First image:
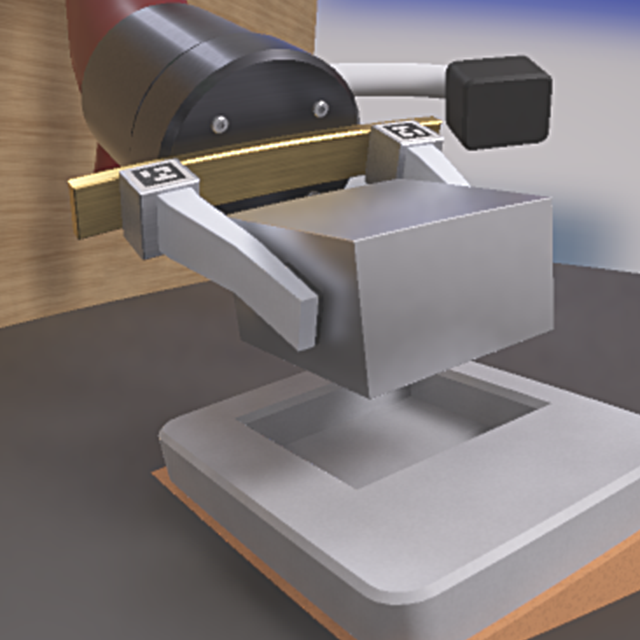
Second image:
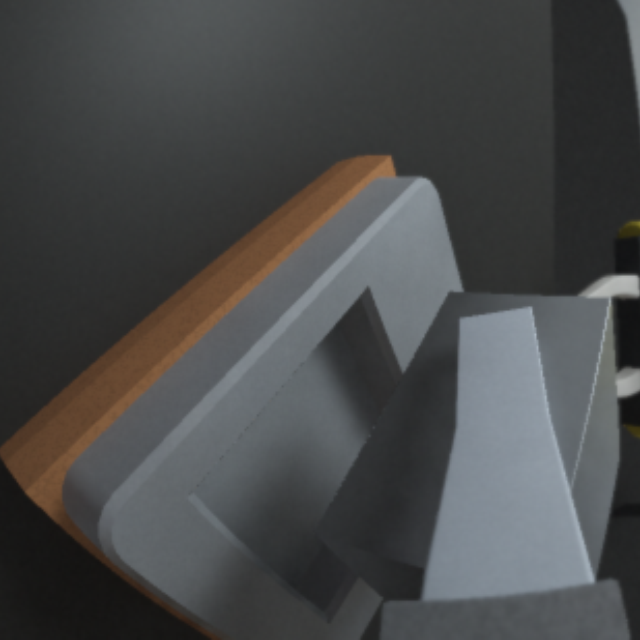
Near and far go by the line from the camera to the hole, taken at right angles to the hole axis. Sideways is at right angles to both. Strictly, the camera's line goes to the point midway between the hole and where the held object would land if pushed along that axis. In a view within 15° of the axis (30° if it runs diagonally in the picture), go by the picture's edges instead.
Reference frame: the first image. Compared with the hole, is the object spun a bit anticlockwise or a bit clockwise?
anticlockwise
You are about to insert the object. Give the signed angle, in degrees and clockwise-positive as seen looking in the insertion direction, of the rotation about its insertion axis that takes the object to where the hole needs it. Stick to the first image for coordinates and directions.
+2°
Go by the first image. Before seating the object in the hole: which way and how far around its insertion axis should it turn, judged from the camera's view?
clockwise 2°
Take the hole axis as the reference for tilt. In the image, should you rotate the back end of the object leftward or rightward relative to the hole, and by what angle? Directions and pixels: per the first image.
Leftward, 2°
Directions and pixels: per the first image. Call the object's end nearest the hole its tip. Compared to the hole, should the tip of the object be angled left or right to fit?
Right.
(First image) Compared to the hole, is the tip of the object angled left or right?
Left.
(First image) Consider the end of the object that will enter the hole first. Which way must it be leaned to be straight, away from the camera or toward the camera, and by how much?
Toward the camera, 3°
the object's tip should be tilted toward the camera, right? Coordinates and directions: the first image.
yes
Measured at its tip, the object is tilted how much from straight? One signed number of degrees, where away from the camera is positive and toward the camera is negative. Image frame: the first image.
+3°
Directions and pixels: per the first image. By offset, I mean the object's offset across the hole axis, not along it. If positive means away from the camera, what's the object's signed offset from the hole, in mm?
-2 mm
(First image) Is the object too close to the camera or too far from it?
Too close
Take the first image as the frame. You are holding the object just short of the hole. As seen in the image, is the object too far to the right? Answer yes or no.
Yes
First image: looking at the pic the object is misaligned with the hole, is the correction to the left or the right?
to the left
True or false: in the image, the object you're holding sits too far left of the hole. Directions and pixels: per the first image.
False
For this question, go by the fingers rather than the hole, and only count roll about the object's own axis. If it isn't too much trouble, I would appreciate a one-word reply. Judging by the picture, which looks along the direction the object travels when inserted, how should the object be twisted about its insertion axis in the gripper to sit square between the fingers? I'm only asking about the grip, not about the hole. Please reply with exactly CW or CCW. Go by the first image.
CW
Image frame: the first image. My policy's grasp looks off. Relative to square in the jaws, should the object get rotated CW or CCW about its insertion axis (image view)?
CW
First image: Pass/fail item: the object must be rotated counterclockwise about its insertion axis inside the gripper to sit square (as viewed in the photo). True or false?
False
